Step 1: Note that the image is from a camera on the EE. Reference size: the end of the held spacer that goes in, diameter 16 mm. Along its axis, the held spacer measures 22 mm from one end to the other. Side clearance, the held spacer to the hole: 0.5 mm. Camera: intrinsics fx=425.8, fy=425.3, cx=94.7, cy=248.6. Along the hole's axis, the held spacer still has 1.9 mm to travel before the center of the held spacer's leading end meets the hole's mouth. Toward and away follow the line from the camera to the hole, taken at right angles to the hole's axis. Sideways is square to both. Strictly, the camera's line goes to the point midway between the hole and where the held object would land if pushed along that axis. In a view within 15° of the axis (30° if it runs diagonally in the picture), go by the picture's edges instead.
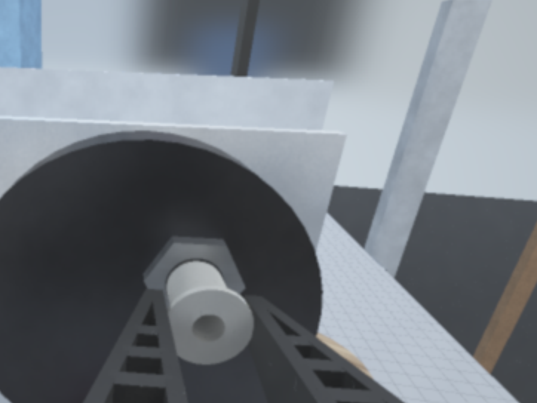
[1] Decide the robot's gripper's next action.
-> It's lined up and straight, so push it straight in.
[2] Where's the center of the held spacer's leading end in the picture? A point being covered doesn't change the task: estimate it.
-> (194, 286)
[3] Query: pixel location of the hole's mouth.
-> (194, 284)
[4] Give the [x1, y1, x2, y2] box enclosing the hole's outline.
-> [165, 258, 223, 309]
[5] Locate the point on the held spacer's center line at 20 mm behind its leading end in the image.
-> (207, 325)
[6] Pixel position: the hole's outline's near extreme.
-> (186, 259)
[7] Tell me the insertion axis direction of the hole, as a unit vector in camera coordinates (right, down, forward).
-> [0.07, -0.39, 0.92]
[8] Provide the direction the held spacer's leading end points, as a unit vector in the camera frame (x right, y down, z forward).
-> [0.06, -0.40, 0.92]
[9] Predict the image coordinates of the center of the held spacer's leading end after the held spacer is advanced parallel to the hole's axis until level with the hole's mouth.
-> (193, 283)
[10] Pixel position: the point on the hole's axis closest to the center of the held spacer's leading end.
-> (195, 287)
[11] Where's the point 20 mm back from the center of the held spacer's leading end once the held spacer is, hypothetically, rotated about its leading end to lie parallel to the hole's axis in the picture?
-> (206, 324)
